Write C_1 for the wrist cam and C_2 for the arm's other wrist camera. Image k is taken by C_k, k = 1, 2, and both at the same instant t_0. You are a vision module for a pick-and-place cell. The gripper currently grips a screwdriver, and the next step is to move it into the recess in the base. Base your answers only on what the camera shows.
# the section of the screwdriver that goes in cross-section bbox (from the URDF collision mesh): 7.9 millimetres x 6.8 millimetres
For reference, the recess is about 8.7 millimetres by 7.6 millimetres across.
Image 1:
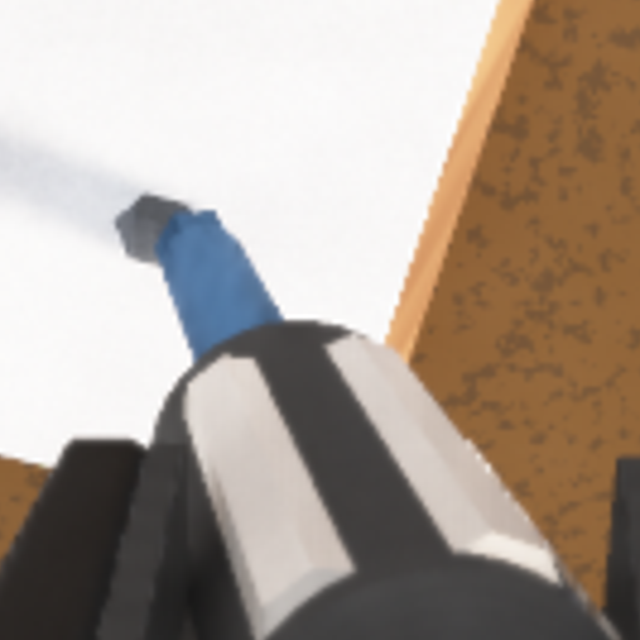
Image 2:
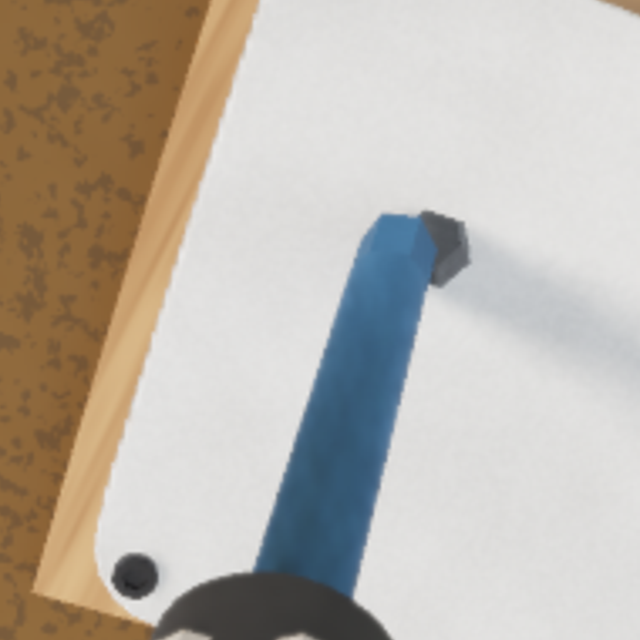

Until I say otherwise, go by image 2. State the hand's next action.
Tilt the screwdriver's rear end 11.4° to the right and 15.2° toward the top of the picture, pivoting on its tip. Twist it 14.7° clockwise, as seen from its rear end. Shift the screwdriver 3.6 mm to the right and 0.9 mm toward the bottom of the picture. Then slide it straight in.
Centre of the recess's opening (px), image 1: (158,231)
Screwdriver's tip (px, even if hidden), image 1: (194,245)
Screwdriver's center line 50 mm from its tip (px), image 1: (257,378)
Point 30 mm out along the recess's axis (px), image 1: (119,391)
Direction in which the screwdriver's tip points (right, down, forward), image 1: [-0.24, -0.25, 0.94]
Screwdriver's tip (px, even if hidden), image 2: (399,242)
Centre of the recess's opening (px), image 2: (432,248)
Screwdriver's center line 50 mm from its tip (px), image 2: (322,515)
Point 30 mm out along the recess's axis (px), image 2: (468,313)
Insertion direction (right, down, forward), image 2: [-0.02, -0.44, 0.90]
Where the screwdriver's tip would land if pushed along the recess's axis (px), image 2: (398,240)
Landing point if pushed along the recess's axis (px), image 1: (196,239)
